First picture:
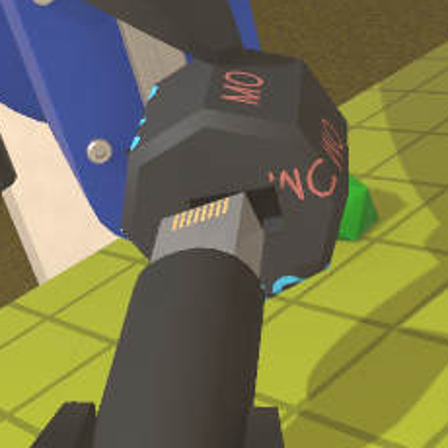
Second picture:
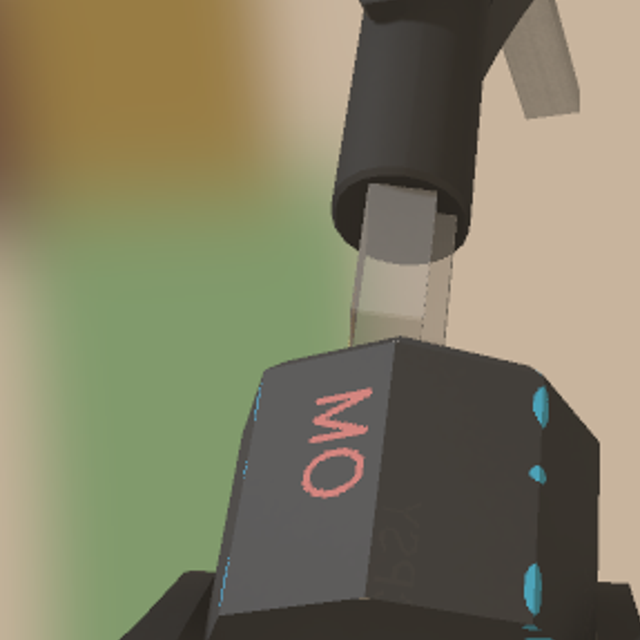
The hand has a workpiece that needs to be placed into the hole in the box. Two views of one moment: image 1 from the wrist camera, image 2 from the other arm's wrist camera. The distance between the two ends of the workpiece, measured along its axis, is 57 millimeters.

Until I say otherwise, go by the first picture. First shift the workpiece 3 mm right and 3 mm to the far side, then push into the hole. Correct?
Not yet. Roll the workpiece 11° clockwise, as seen from its back end. Then make that move, and slide it straight in.
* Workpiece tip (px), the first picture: x=213, y=224
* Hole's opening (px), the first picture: x=237, y=214
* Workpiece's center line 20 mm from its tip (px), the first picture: x=194, y=322
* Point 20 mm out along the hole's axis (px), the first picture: x=222, y=304
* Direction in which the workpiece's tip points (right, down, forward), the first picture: [0.05, -0.57, 0.82]
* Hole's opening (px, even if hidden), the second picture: x=415, y=427
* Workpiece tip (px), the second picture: x=384, y=349
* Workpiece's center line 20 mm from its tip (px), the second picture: x=405, y=183
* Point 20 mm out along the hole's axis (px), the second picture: x=434, y=251
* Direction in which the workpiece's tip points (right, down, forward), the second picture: [-0.04, 0.86, -0.50]
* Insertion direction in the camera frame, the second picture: [-0.04, 0.86, -0.50]
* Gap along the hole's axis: 7 mm
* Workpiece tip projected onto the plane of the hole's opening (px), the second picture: x=375, y=417
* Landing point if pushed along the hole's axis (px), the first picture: x=219, y=194
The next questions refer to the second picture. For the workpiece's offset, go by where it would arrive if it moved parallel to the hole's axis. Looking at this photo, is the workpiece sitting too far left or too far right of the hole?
It's sitting too far left.
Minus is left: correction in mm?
4 mm
